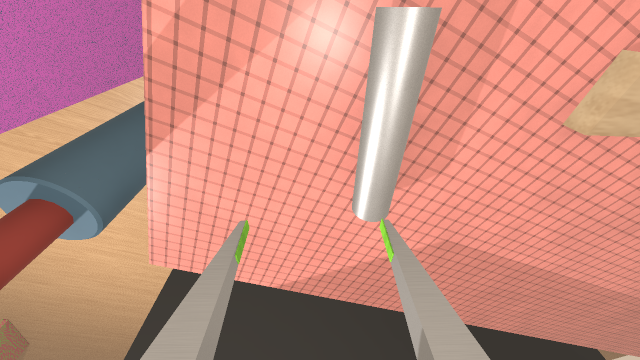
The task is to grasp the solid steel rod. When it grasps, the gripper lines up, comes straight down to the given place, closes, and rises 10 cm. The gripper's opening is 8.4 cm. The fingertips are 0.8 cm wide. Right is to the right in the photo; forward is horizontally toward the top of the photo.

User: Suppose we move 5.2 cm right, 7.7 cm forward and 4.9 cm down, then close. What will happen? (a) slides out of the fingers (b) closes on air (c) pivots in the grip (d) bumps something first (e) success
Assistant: b

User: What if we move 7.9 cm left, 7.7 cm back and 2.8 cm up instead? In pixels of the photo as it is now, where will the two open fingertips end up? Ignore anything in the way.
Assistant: (150, 326) and (265, 324)

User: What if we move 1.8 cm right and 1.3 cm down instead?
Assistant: (279, 208) and (401, 207)
